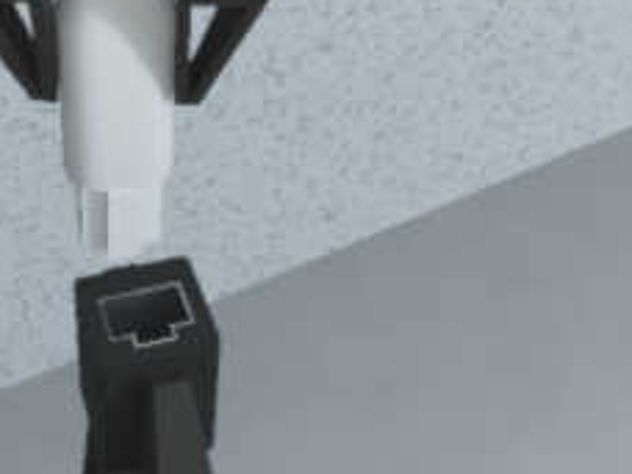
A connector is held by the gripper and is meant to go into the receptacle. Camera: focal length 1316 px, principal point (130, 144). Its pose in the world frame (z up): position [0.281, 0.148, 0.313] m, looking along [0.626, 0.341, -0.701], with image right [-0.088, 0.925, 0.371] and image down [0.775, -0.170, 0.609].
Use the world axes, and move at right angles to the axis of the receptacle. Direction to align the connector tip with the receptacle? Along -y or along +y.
+y
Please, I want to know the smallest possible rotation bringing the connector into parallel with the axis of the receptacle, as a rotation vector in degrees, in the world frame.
[0, 0, 0]
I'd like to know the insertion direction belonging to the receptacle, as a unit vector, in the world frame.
[0.99, 0.13, -0.06]
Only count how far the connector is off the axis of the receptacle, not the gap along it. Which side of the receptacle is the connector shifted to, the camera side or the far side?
The far side, 7.5 mm.
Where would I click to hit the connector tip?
(118, 231)
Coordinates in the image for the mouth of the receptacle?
(145, 311)
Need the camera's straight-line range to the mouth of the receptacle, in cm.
20.2 cm
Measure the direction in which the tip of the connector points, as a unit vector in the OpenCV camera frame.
[0.00, 0.70, 0.71]
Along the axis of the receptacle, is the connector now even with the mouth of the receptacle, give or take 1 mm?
No
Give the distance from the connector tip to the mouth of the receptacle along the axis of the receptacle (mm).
10.0
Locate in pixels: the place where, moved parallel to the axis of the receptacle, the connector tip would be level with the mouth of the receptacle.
(119, 273)
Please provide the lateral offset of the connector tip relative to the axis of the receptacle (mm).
8.5
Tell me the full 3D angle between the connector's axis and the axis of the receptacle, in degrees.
1
